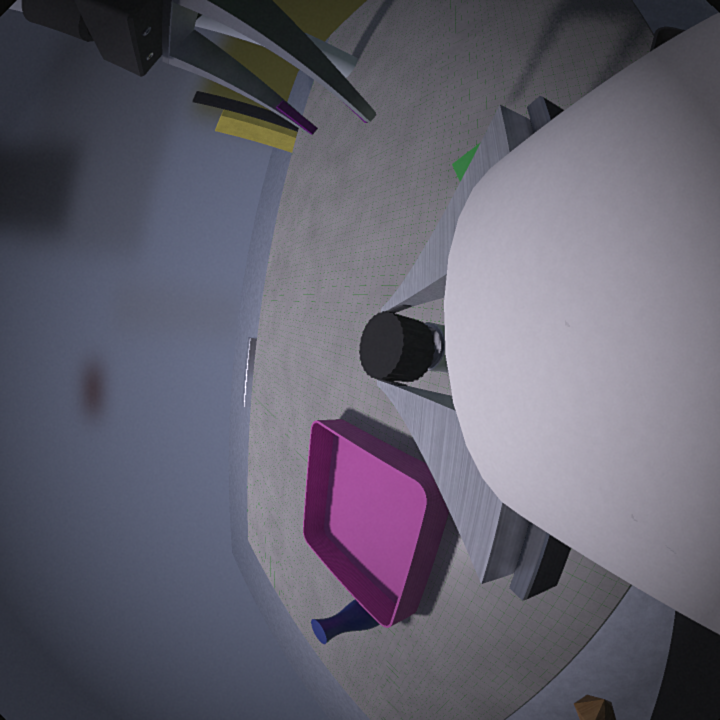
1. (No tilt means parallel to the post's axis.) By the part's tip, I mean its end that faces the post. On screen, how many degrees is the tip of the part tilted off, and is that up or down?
3°, down
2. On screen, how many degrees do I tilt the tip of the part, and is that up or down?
3°, up
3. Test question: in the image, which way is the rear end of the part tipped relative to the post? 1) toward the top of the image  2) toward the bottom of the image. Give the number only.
1
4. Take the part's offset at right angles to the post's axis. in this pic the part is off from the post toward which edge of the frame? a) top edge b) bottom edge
b
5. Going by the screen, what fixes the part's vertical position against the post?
Bring it higher
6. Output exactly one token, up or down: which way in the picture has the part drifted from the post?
down
